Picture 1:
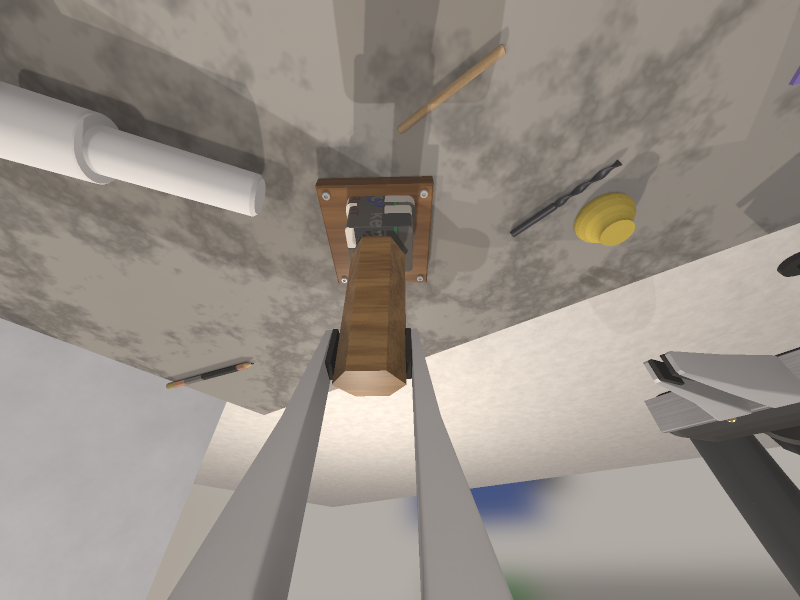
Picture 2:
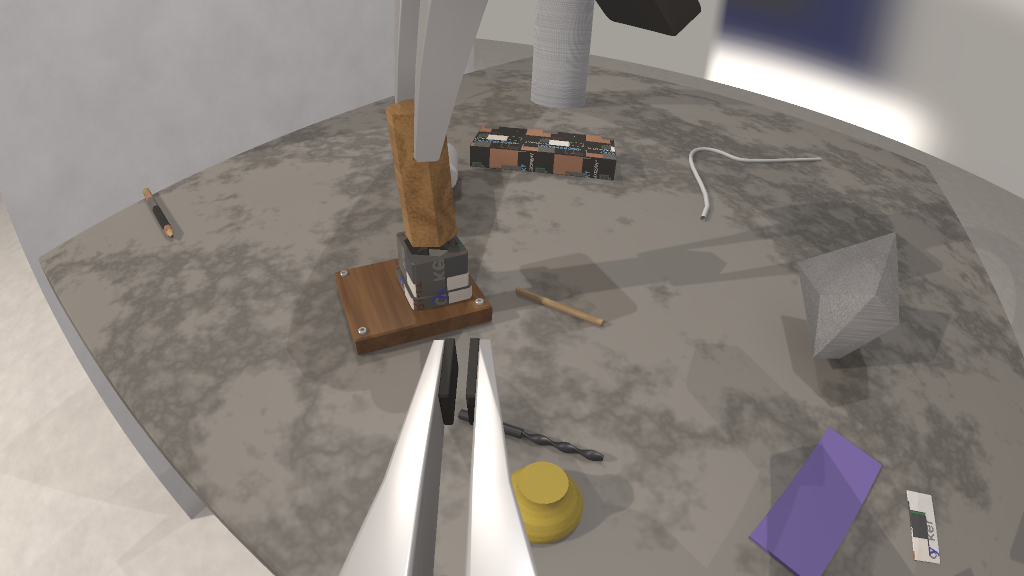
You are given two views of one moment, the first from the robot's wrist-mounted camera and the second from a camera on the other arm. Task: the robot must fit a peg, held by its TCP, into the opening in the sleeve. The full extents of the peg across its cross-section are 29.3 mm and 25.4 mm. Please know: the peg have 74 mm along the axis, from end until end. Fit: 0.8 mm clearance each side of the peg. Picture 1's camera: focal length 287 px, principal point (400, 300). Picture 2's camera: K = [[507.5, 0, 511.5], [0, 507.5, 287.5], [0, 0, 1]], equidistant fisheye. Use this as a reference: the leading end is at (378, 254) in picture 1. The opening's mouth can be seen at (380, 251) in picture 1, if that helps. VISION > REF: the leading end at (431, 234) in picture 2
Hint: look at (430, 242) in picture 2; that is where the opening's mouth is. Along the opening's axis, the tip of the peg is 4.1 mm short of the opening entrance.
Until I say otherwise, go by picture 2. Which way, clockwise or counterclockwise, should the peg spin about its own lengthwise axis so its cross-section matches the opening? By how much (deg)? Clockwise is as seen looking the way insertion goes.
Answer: 0°
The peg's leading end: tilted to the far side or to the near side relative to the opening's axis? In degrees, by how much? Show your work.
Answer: Leading end at (431, 234)
50 mm back along its center line: (419, 150)
If it were straight, that would be at (427, 149)
The difference has a component of 0.3 px to the near side
At about 0.69 px/mm, that's 0.3 / 0.69 = 0.4 mm
Its tail end leans asin(0.4 / 50) = 0° that way
=> 0°
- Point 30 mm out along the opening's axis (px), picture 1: (378, 289)
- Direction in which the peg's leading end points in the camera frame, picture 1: [0.00, -0.79, 0.62]
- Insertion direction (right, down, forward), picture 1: [-0.01, -0.73, 0.68]
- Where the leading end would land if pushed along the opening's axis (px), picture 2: (431, 241)
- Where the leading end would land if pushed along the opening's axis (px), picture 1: (378, 250)
